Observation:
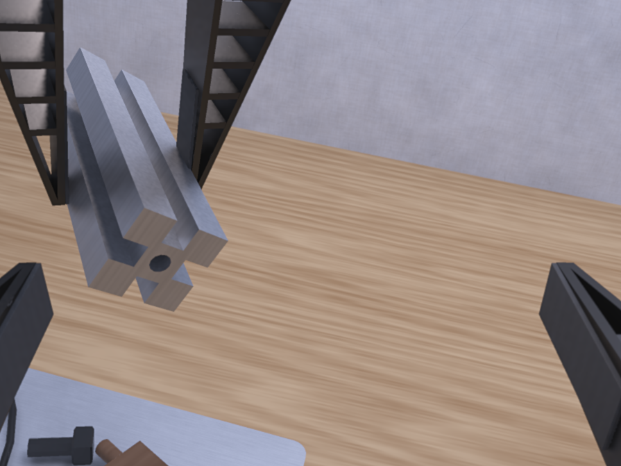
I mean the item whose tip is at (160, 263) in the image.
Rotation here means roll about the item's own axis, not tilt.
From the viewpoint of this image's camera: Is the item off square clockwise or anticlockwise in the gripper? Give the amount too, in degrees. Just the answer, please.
30° clockwise
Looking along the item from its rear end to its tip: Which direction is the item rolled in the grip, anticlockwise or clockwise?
Anticlockwise
